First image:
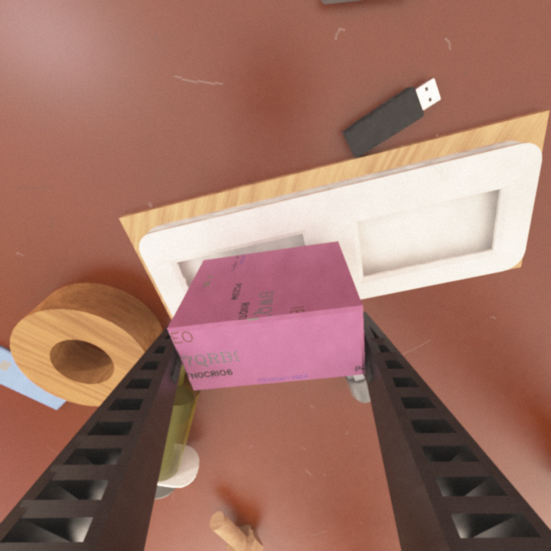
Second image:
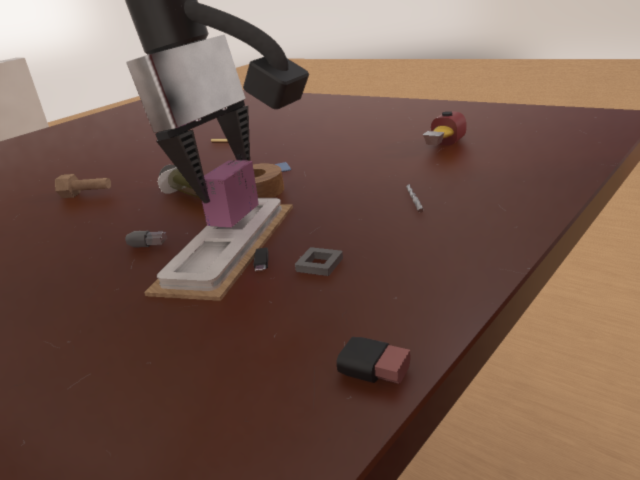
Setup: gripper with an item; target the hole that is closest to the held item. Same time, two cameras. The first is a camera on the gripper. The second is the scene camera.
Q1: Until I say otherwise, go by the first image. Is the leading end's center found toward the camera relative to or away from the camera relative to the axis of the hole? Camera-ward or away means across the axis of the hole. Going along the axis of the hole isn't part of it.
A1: Toward
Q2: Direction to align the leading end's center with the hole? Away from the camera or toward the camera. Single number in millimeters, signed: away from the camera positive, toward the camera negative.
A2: 3.7
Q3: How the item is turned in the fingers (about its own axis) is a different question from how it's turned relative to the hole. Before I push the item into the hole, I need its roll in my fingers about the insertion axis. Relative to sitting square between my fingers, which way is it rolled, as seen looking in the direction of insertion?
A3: Counterclockwise
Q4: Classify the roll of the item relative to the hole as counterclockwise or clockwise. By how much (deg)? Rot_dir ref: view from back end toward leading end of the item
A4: Clockwise, 4.0 degrees
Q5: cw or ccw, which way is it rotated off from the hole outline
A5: cw
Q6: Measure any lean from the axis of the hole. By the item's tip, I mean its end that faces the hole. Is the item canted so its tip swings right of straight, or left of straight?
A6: Right
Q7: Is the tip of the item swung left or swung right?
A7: It's swung right.
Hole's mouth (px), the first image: [246, 276]
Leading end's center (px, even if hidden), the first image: [274, 277]
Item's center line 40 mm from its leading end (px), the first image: [270, 346]
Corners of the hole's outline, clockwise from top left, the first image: [175, 263], [303, 234], [314, 288], [198, 312]
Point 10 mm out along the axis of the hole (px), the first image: [245, 289]
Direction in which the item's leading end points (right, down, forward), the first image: [0.03, -0.49, 0.87]
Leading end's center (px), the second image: [233, 215]
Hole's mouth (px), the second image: [240, 215]
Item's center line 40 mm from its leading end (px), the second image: [226, 172]
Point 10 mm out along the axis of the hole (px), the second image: [238, 205]
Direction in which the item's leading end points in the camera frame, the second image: [0.10, 0.90, 0.42]
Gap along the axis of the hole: 5.3 mm
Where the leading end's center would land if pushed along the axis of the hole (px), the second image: [235, 220]
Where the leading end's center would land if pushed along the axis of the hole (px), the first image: [274, 270]
